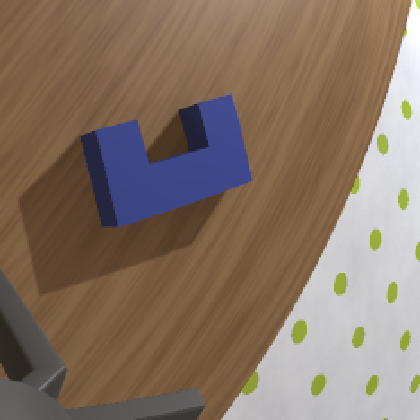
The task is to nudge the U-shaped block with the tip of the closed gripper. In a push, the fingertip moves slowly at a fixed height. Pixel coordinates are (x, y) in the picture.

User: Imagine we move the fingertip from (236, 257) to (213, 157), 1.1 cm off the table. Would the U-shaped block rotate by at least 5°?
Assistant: Yes.
